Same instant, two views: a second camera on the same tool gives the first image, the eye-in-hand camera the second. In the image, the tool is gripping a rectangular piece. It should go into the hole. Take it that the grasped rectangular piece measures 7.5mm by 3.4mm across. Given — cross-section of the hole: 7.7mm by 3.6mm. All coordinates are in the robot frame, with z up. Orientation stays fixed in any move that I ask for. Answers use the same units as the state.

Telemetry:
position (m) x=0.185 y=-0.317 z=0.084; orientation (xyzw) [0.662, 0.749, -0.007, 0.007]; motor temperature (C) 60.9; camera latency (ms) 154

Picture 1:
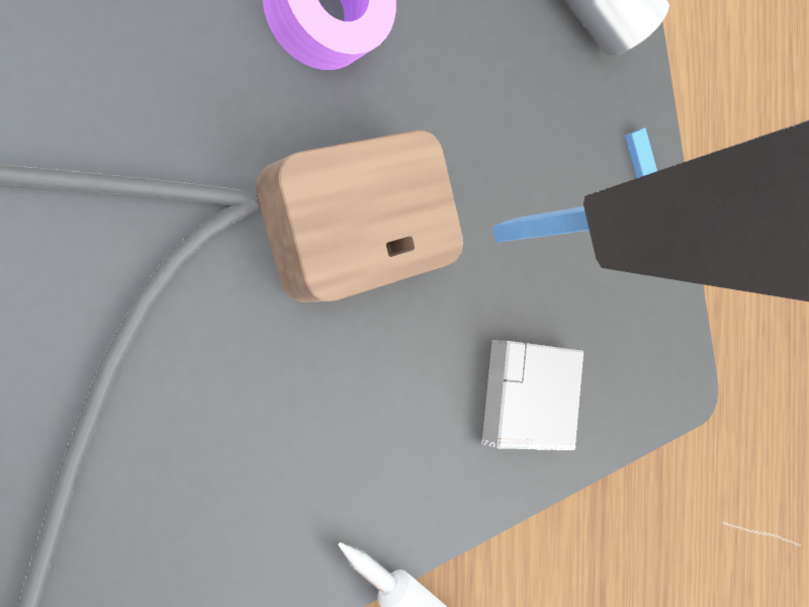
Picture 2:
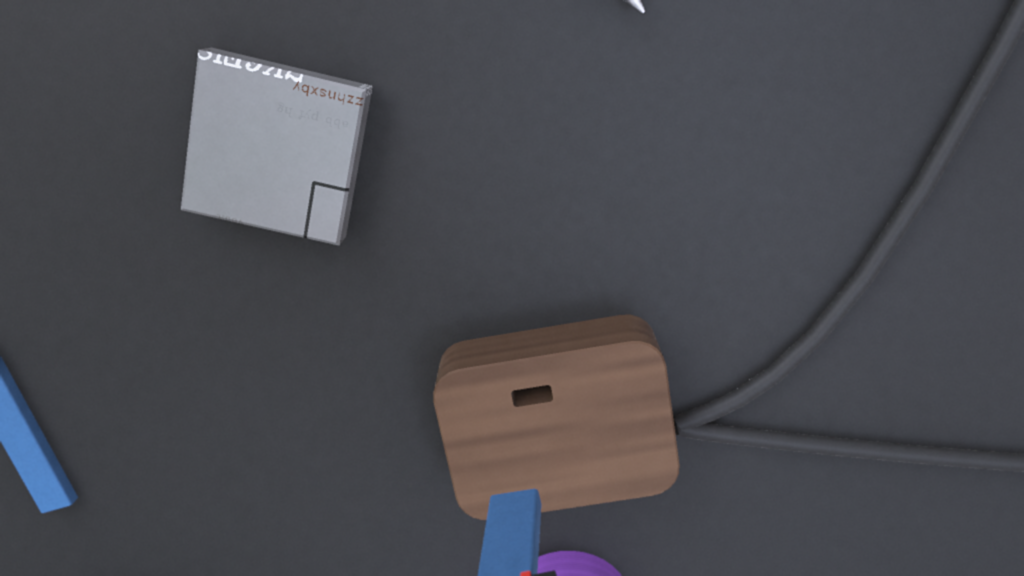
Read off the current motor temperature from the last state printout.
60.9 C

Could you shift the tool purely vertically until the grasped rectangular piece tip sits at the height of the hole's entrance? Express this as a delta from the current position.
x=0.000 y=0.000 z=-0.035
